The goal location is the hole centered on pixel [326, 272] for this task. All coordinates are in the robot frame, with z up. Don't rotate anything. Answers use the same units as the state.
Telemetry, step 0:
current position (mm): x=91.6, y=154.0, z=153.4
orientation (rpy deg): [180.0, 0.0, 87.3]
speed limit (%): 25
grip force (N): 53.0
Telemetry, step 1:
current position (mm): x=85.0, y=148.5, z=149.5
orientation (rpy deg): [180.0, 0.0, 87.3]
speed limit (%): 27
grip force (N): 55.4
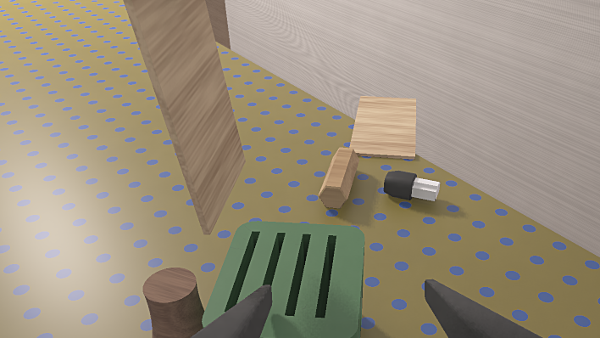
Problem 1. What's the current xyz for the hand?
x=85.0, y=148.5, z=149.5
